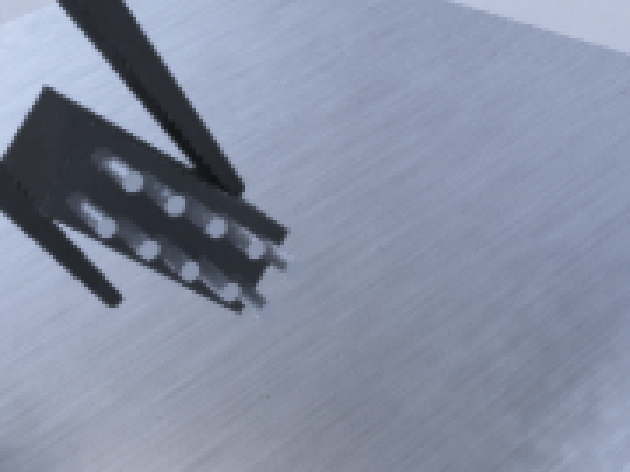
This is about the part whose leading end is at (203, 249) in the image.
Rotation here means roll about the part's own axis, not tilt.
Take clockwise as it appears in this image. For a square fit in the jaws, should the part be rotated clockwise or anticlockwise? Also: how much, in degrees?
Clockwise, 19°

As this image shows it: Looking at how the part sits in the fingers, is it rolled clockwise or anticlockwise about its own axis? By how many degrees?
Anticlockwise, 19°
